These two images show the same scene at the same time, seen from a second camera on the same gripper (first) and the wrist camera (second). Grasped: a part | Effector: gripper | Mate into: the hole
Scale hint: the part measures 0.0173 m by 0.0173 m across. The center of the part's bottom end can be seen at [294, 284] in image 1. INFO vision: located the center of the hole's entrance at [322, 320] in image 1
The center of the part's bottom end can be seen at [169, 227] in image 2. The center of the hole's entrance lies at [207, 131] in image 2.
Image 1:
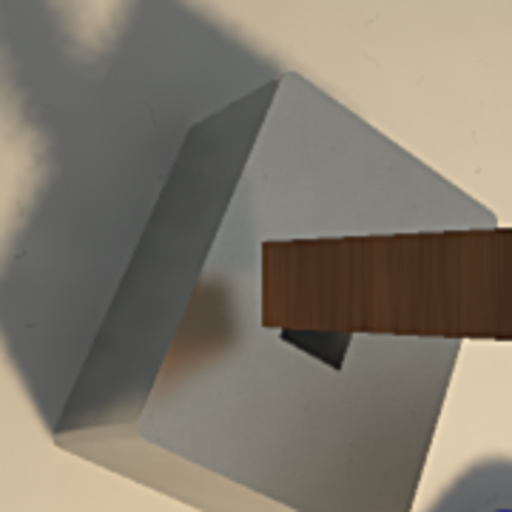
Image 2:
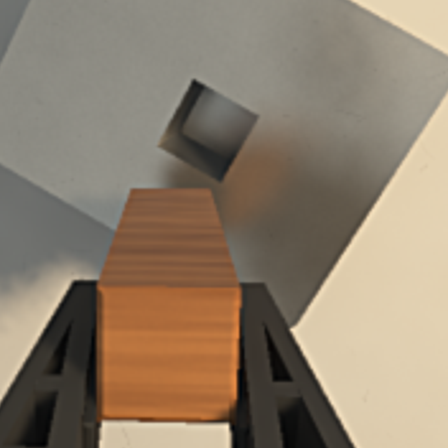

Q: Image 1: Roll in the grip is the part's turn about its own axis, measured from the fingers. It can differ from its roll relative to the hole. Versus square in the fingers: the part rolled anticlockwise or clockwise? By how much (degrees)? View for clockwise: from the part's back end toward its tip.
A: 0°
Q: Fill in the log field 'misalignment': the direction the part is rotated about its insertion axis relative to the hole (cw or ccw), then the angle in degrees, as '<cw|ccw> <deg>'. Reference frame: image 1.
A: ccw 28
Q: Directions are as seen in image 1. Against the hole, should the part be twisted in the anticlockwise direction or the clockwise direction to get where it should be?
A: clockwise
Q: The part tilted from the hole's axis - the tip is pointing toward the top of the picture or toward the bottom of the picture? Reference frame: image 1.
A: up
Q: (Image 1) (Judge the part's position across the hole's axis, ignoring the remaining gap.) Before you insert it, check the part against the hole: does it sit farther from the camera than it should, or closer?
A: Closer
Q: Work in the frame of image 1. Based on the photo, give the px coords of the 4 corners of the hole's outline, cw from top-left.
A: [304, 269], [363, 304], [339, 371], [278, 337]
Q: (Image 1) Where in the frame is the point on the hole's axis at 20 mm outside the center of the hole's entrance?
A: [373, 309]
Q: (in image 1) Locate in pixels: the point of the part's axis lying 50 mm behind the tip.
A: [457, 284]
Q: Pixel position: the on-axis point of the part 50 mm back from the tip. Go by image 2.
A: [168, 271]
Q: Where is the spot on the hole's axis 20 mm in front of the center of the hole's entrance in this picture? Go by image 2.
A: [196, 139]
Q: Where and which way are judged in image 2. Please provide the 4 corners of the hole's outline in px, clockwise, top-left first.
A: [193, 78], [259, 116], [221, 183], [156, 145]
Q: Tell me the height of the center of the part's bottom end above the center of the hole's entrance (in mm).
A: 20.0 mm
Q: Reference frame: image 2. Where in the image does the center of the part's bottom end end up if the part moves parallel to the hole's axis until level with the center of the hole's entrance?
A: [182, 212]
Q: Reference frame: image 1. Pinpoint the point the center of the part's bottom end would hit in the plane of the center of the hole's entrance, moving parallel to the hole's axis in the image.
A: [246, 297]
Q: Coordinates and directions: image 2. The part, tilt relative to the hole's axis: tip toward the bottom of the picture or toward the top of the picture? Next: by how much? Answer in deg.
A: down, 1°
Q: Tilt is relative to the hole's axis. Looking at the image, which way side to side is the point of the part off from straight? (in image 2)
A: Left
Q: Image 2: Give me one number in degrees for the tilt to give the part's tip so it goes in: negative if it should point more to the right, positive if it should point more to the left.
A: -9°
